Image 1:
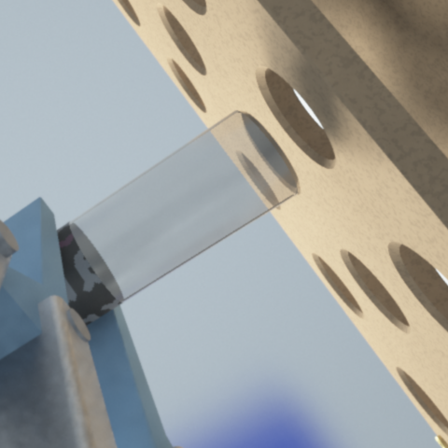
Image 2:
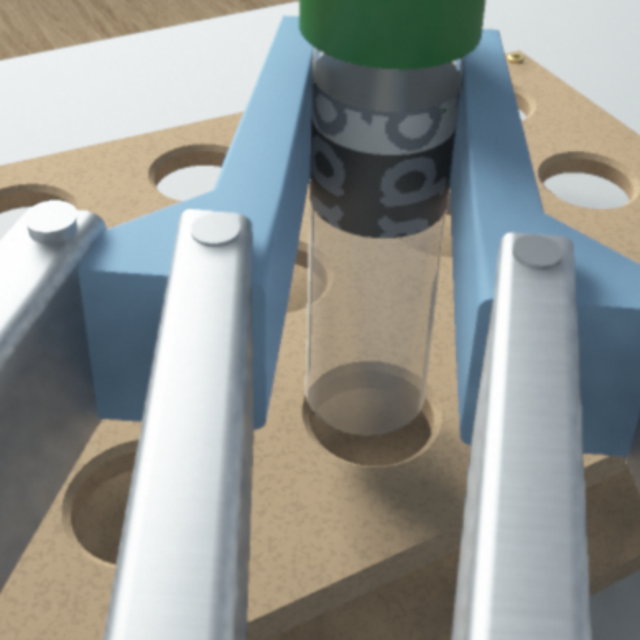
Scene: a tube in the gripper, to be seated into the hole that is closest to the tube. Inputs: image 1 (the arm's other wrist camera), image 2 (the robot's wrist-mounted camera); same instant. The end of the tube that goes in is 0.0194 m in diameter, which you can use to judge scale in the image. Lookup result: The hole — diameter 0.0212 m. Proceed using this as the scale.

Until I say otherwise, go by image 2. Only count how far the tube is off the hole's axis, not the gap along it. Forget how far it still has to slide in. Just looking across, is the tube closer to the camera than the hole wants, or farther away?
closer
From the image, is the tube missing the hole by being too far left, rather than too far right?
Yes
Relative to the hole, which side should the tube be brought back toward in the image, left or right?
Right
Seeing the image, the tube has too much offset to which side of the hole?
The left
